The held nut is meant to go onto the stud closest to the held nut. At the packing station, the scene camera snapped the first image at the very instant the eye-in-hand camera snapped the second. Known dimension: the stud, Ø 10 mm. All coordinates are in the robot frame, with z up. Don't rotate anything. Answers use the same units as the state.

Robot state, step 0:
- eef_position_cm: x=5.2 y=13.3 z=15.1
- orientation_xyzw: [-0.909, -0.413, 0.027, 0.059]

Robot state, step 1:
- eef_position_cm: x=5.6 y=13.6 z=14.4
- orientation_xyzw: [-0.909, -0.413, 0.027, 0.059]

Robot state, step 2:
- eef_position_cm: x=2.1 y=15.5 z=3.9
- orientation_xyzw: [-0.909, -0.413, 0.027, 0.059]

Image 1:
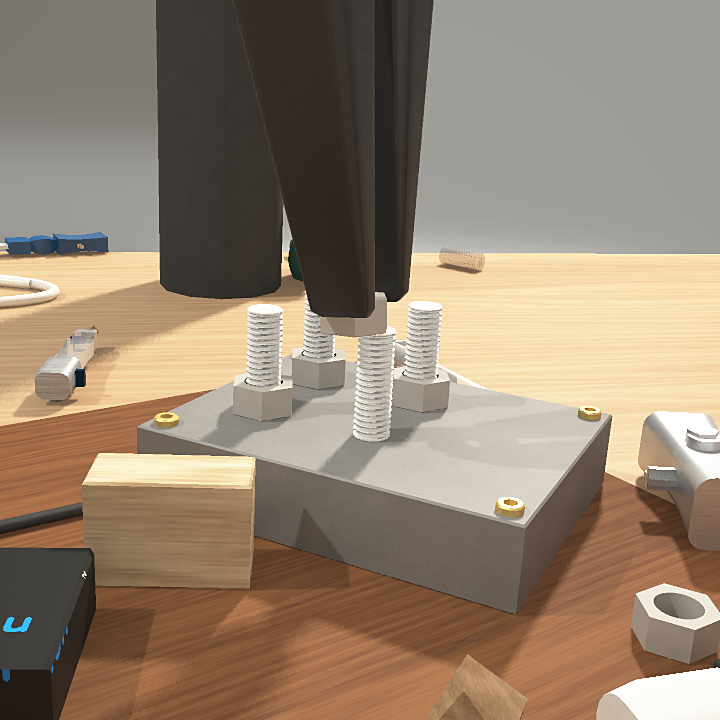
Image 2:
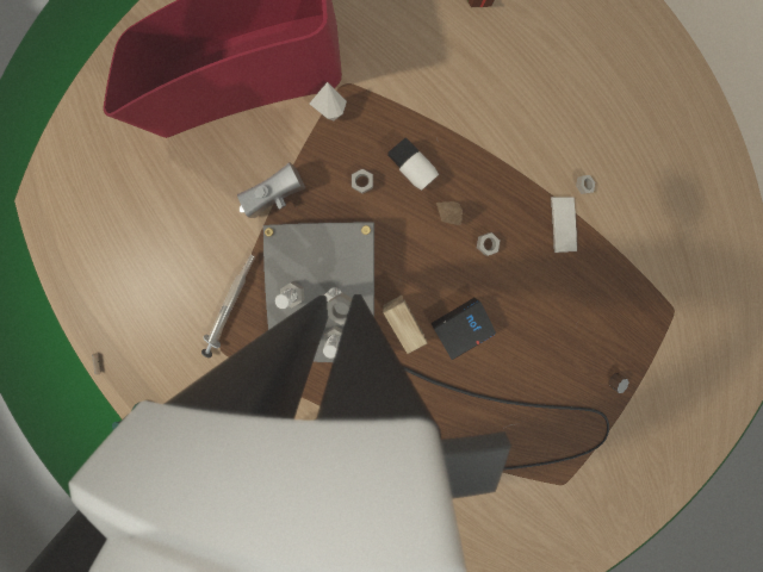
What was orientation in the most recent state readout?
[-0.909, -0.413, 0.027, 0.059]
